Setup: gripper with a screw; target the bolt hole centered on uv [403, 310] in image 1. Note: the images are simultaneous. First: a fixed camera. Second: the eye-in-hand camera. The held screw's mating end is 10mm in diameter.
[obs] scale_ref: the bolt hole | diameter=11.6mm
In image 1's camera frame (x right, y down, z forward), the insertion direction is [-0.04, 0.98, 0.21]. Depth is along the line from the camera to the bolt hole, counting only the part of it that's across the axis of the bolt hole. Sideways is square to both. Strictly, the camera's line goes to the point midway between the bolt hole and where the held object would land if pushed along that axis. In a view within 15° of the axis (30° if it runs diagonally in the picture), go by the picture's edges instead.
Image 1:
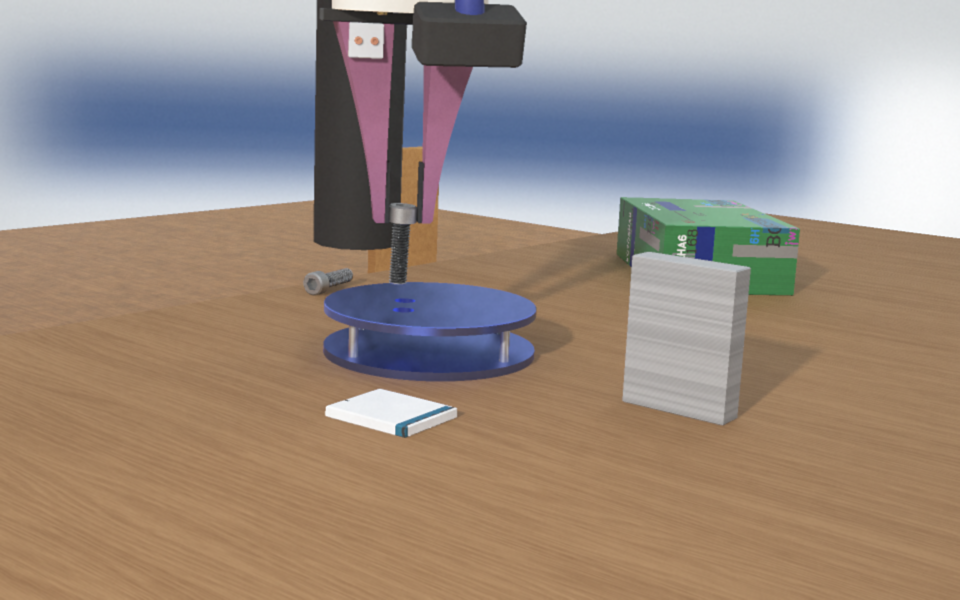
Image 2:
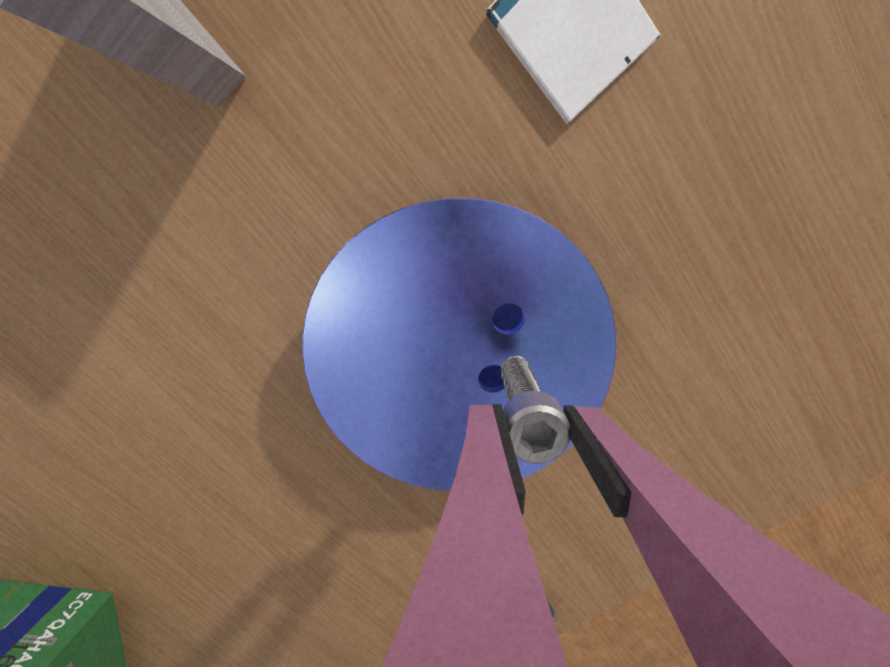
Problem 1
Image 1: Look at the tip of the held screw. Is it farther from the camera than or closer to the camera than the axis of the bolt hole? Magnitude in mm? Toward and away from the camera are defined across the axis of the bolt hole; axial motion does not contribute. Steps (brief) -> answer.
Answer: Image 1: tip at (397, 282), bolt hole at (403, 310)
Image 2: tip at (515, 368), bolt hole at (508, 319)
Let g be the gap along the axis, d the offset away from image 1's camera, and s the offset to the right in image 1
s ≈ -3.5 mm
In image 1 it looks 14.7 mm out along the axis: 0.98 g + 0.22 d = 14.7
In image 2 it looks 16.0 mm out along the axis: 0.31 g + 0.74 d - 0.6 s = 16.0
Solving: g = 11.9 mm, d = 13.8 mm
So: farther, 13.8 mm
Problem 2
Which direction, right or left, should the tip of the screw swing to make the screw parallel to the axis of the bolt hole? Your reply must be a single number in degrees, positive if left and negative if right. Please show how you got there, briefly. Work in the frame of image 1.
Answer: Tip at (397, 282)
30 mm back along its center line: (401, 228)
If it were straight, that would be at (399, 228)
The difference has a component of 2.3 px right
At about 1.87 px/mm, that's 2.3 / 1.87 = 1.2 mm
Its back end leans asin(1.2 / 30) = 2° that way, so its tip points left
So: -2
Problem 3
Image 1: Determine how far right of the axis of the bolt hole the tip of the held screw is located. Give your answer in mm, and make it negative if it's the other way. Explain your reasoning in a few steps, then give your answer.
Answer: Tip at (397, 282), bolt hole at (403, 310)
Gap along the axis ≈ 11.9 mm
Pushed straight in, it lands at (397, 304)
Its miss has a component of 6.6 px left
Scale that way ≈ 1.86 px/mm
Offset = 6.6 / 1.86 = 3.5 mm
So: -3.5
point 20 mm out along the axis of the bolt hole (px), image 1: (404, 273)
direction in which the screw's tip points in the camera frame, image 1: [-0.08, 0.97, 0.22]
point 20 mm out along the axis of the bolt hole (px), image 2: (518, 336)
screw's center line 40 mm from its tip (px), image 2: (536, 431)
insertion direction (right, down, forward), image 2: [0.02, -0.31, 0.95]
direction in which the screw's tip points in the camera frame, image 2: [0.05, -0.28, 0.96]
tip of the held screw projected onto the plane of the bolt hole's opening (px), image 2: (510, 356)
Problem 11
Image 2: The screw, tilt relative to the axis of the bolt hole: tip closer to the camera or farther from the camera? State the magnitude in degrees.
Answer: farther, 2°
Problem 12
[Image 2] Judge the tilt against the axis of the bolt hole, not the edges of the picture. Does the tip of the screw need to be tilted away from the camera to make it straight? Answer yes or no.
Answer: no
